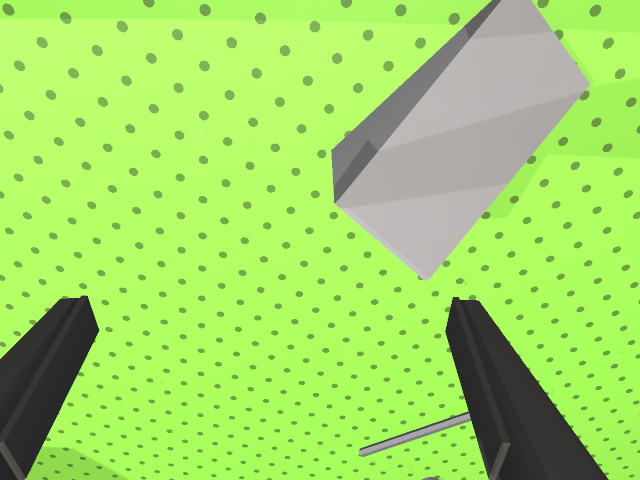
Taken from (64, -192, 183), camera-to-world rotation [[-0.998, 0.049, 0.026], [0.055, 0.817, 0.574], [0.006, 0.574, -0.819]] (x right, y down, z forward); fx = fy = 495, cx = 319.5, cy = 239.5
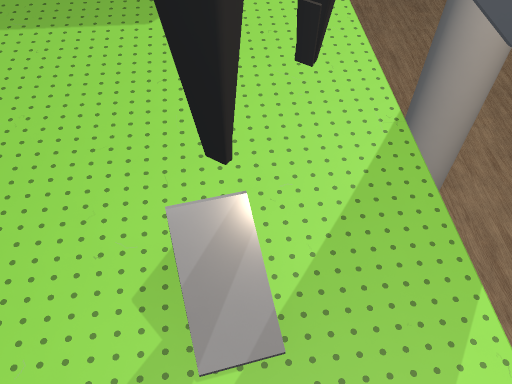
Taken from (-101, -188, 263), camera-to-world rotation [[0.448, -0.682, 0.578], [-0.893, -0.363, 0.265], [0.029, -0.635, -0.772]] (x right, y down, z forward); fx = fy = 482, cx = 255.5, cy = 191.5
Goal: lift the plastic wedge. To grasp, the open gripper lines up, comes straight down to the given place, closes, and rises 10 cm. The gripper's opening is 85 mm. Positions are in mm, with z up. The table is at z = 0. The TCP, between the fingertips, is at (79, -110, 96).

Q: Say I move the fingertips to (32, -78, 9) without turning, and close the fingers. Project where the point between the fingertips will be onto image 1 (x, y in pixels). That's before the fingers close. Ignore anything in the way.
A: (407, 219)

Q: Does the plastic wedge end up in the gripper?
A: No.

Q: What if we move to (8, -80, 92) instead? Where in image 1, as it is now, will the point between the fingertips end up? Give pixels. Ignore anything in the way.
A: (538, 369)

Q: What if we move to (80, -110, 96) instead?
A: (271, 313)

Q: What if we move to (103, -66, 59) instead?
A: (228, 332)

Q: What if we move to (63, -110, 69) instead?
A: (337, 245)

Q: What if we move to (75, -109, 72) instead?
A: (293, 254)

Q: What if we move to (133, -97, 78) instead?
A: (94, 308)

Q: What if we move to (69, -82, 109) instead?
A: (323, 429)

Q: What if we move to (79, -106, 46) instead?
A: (284, 215)
